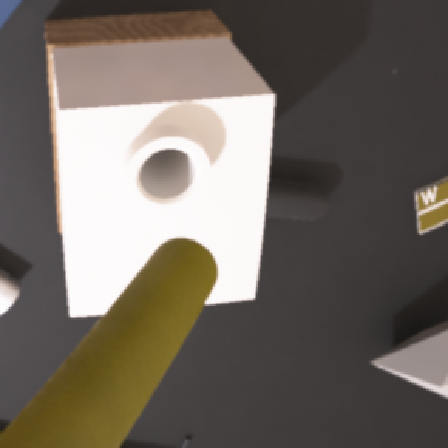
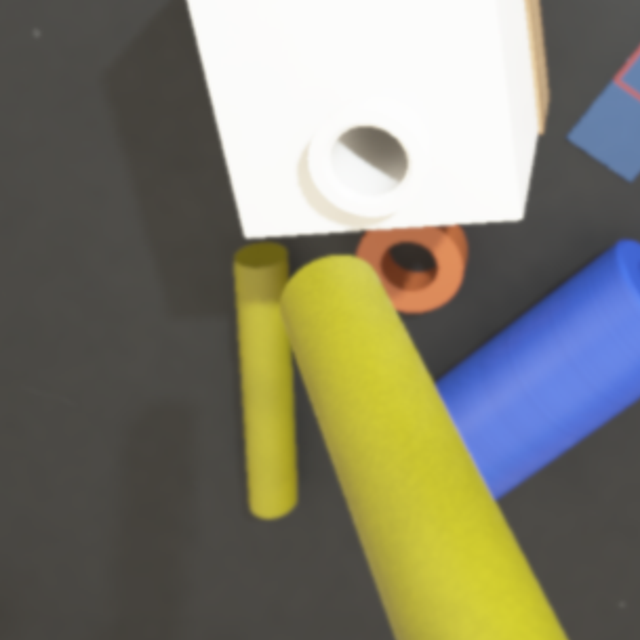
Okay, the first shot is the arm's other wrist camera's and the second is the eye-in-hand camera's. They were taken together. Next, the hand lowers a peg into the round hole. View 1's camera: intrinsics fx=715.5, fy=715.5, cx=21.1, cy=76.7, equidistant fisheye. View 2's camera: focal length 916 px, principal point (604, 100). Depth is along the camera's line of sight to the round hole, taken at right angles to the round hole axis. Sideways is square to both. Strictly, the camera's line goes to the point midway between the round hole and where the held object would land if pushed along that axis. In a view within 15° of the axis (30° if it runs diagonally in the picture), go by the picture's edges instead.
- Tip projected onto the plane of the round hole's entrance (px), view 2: (392, 173)
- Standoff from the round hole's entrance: 43.7 mm
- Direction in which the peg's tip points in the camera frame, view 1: [0.48, -0.21, 0.85]
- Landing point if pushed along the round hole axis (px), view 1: (151, 169)
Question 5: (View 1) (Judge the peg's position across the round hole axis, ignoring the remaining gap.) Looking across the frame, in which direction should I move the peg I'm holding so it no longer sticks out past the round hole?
To the right.
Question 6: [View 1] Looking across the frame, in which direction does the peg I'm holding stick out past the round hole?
To the left.
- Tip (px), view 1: (184, 269)
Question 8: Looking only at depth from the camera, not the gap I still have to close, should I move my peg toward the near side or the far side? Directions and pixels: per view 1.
Toward the far side.
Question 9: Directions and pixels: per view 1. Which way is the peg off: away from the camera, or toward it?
toward
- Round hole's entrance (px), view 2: (367, 164)
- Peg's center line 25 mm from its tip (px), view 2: (378, 407)
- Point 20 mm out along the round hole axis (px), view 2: (340, 211)
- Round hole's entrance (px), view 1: (168, 176)
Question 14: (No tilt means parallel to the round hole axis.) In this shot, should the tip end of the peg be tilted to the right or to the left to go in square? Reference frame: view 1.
It should be tilted to the left.
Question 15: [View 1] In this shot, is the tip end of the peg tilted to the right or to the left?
It's tilted to the right.
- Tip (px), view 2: (330, 297)
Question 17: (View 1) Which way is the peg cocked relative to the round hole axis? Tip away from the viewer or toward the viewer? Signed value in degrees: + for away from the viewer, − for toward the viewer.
18.2
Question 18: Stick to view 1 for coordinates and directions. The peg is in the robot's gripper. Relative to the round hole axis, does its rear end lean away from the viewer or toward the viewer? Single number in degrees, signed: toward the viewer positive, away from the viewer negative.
18.2
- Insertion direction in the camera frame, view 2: [0.00, -0.36, 0.93]
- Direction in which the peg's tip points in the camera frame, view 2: [-0.48, -0.41, 0.77]
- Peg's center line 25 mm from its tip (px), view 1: (143, 329)
